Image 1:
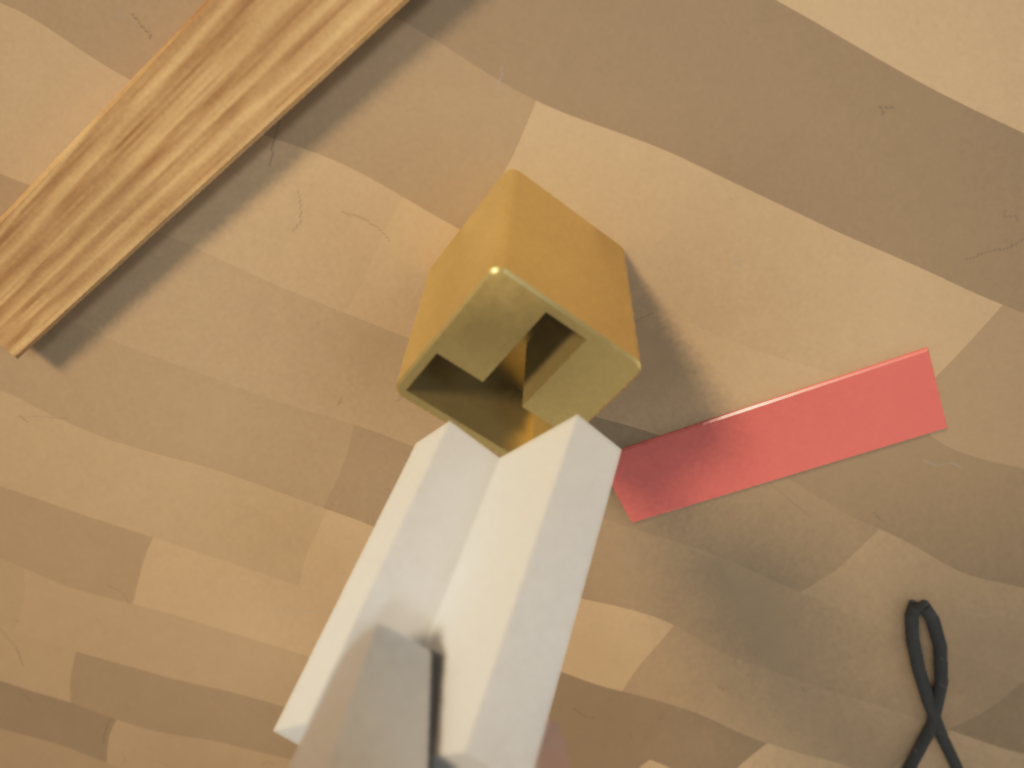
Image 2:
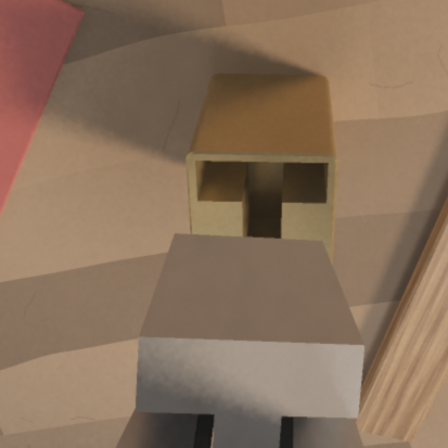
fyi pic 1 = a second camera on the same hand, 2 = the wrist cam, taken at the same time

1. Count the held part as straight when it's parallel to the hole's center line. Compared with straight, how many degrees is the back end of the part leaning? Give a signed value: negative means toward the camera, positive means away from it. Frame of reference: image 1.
+13°
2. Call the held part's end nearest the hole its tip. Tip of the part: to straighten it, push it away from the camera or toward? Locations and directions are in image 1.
Away
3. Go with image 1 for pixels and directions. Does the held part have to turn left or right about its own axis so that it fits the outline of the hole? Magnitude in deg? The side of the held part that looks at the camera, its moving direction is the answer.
4° left
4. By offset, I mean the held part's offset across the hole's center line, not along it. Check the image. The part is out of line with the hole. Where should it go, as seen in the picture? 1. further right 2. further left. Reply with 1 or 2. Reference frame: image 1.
2
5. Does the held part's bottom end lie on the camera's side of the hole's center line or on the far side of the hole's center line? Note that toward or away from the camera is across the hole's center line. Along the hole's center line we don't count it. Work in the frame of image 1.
Camera's side
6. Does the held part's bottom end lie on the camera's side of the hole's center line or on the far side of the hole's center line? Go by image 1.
Camera's side
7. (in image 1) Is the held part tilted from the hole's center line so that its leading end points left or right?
Right
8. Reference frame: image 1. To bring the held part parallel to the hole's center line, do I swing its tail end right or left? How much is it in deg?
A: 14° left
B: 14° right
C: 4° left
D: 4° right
B
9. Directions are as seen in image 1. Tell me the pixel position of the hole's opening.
(516, 380)
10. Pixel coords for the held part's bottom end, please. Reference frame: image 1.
(537, 464)
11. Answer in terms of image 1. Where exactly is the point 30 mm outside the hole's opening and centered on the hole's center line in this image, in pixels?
(502, 547)
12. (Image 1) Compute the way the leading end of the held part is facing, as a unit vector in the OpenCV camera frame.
[0.30, -0.70, 0.65]
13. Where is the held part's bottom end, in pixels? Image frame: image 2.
(244, 307)
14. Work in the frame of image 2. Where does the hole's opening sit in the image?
(262, 217)
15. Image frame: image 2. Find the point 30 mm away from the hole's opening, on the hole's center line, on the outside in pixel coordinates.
(251, 347)
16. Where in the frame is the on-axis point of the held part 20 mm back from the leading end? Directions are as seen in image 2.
(245, 374)
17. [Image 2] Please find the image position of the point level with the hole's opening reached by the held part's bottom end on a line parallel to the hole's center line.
(252, 233)
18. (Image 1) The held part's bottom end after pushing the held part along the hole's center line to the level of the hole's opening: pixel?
(540, 371)
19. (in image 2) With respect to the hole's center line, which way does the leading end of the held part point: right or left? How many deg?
3° left
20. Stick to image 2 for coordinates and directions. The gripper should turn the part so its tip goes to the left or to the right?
So the tip goes to the right.
